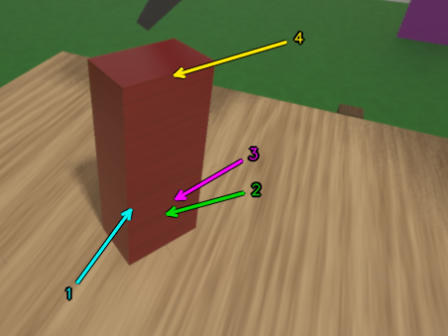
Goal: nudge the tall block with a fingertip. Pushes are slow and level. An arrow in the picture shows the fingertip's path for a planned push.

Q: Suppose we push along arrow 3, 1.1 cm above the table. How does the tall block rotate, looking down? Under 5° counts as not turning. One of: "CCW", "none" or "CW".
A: none
